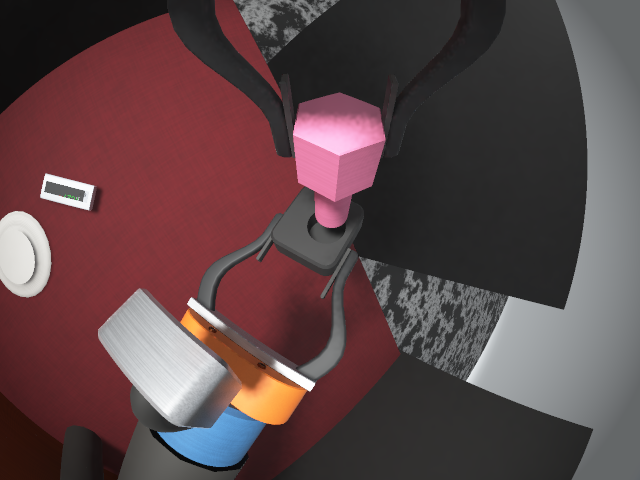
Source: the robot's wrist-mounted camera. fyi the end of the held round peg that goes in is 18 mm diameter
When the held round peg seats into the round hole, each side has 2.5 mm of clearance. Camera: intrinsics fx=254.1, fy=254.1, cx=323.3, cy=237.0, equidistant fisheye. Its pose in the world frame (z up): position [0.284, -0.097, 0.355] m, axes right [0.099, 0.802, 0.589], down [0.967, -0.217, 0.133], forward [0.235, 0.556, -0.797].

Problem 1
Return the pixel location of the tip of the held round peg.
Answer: (331, 213)

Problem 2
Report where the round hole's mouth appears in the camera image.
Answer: (326, 225)

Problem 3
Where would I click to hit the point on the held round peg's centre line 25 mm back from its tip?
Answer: (333, 186)

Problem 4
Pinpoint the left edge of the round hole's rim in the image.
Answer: (307, 226)

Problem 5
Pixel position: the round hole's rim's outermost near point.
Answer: (326, 243)

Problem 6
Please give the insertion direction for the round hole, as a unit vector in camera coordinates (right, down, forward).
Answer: [0.03, 0.42, 0.91]

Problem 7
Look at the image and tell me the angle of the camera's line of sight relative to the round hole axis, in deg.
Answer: 27.3

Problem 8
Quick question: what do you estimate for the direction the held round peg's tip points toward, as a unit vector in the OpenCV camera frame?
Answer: [-0.02, 0.41, 0.91]

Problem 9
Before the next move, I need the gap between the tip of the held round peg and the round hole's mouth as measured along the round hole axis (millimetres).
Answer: 12

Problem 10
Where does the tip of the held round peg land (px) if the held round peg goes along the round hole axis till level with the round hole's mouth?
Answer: (331, 223)

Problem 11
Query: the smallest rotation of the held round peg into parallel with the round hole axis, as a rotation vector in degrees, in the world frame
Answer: [2, -2, 1]

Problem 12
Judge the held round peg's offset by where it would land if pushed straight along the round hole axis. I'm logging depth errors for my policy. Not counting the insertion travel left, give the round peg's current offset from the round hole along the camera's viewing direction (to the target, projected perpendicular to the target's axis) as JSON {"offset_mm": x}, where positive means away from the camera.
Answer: {"offset_mm": 1}

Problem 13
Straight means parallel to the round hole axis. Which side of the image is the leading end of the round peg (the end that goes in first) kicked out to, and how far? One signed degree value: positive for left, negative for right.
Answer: 2.5°

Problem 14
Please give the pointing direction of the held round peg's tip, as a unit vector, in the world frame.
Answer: [0.61, 0.41, -0.68]

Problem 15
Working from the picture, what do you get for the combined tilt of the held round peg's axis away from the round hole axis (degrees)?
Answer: 2.6
